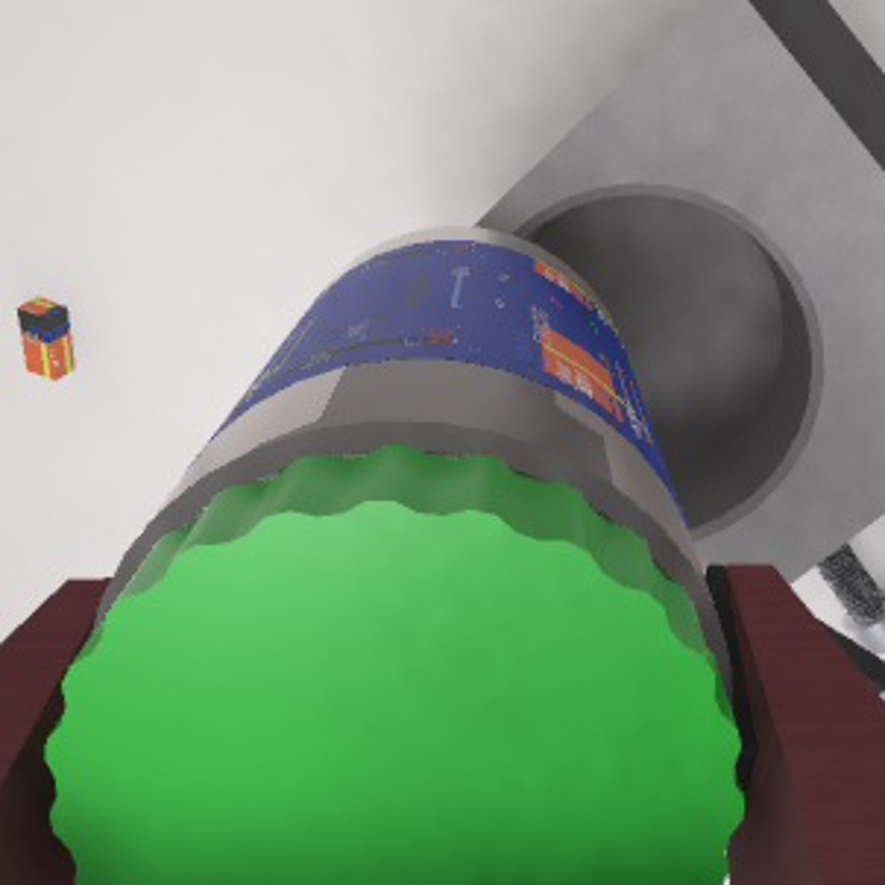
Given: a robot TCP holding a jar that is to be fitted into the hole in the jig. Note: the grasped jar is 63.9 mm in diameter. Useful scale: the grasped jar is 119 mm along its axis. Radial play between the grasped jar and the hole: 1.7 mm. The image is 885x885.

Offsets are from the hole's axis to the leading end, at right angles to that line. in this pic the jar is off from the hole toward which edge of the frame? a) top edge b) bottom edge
b
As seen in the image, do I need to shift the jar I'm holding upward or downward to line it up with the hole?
upward
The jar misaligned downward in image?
Yes
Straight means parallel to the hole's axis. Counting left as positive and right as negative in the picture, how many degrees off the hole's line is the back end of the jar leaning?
-7°
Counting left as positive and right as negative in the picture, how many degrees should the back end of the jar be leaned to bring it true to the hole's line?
7°
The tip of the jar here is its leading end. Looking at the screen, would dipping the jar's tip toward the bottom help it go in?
Yes
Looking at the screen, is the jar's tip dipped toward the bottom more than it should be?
No
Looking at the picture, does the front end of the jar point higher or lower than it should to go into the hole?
higher
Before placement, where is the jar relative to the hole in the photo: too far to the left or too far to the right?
It's too far to the left.
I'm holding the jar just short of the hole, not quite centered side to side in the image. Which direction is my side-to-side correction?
Rightward.
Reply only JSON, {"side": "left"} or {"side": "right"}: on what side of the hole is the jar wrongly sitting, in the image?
{"side": "left"}
